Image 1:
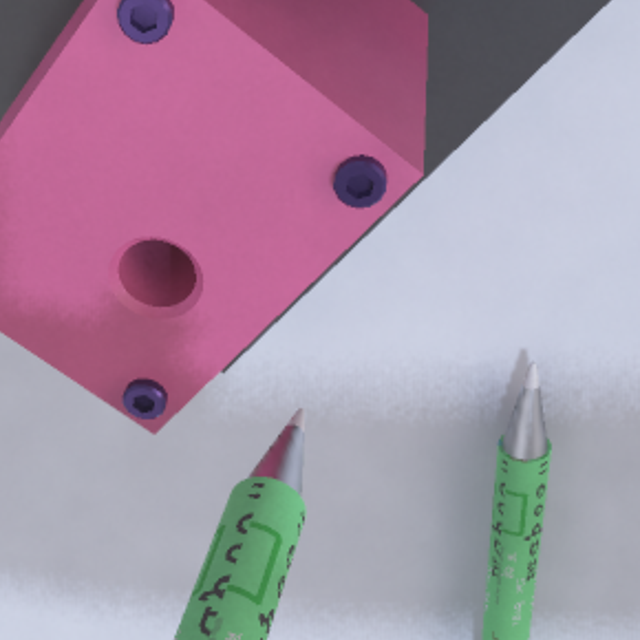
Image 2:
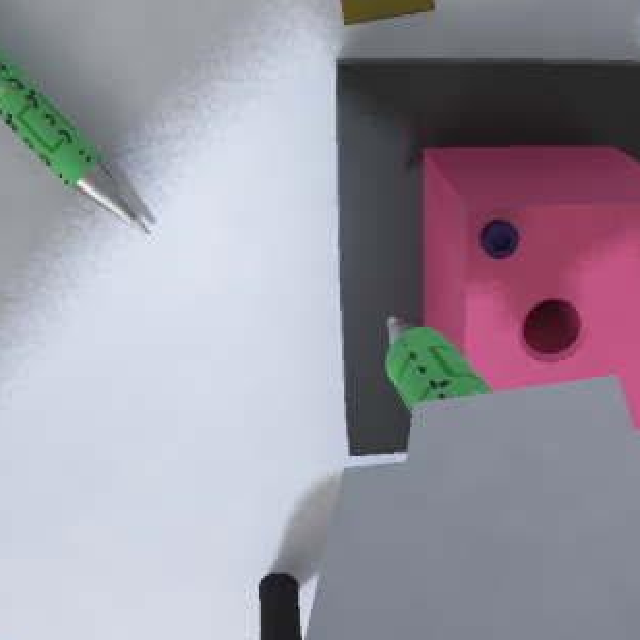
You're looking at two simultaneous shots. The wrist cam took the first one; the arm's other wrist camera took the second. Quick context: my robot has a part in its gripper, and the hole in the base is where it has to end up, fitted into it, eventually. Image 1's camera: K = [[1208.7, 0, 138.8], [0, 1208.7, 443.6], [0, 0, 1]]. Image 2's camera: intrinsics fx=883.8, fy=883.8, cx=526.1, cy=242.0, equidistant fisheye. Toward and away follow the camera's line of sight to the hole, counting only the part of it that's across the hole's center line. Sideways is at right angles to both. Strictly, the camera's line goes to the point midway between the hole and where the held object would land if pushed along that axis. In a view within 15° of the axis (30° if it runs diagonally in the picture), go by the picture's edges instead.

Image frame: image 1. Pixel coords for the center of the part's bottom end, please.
[301, 410]
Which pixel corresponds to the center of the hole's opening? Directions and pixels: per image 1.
[155, 278]
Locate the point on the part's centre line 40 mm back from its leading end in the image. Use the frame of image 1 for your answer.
[232, 606]
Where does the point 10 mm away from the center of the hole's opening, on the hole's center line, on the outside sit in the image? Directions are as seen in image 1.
[142, 319]
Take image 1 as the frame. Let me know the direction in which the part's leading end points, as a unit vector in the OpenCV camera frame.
[0.31, -0.63, 0.71]
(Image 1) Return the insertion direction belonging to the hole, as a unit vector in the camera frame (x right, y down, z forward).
[0.19, -0.64, 0.74]
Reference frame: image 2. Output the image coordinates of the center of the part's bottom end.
[391, 319]
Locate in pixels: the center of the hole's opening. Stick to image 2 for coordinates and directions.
[554, 329]
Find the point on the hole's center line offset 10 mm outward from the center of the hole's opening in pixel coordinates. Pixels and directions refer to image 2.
[570, 351]
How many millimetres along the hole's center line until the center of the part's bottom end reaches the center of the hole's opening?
0.2 mm
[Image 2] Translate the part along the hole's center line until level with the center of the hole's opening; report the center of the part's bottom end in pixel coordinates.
[391, 319]
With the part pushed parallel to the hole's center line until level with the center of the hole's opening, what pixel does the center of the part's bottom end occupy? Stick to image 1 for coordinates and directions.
[301, 409]
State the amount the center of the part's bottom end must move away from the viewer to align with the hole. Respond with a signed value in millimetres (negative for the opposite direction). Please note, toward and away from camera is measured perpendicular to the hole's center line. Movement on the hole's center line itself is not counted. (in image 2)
16.7
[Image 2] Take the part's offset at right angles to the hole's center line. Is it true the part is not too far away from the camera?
Yes
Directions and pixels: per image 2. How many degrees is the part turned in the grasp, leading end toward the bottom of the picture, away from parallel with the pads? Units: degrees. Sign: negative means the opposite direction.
4
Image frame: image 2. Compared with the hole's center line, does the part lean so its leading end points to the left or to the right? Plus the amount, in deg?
left, 7°
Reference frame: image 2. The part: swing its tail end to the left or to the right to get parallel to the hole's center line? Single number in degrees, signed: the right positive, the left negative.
-7
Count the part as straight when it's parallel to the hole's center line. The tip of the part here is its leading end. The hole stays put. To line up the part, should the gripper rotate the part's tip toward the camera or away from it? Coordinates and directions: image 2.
Rotate the tip 2° toward the camera.
